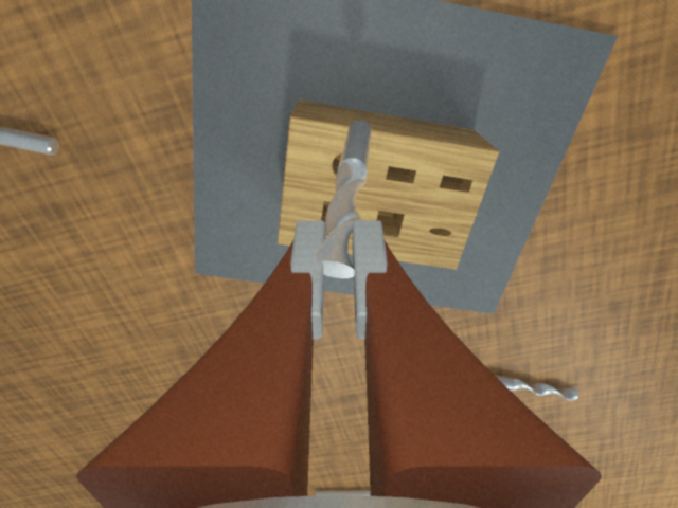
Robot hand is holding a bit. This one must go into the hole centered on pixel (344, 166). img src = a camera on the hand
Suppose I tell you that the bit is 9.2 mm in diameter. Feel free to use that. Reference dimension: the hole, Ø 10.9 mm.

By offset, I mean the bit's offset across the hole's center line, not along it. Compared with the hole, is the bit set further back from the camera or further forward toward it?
Further forward
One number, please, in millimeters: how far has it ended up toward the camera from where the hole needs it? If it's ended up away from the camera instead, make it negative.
+15.2 mm
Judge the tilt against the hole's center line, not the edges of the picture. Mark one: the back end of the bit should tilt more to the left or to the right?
right
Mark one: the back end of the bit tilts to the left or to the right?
left
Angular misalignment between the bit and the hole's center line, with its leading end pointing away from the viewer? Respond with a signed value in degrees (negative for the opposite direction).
-3.7
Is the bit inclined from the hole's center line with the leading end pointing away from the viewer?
No
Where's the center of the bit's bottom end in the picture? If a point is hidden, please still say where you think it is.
[359, 131]
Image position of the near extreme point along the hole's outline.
[343, 153]
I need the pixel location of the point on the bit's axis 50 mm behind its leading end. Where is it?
[349, 185]
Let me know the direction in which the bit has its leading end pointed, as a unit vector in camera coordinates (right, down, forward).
[0.10, -0.56, 0.82]
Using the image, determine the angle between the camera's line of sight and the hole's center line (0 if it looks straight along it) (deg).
18.1°
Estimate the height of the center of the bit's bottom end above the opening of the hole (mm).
5.6 mm
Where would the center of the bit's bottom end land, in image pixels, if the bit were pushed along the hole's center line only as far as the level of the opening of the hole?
[359, 127]
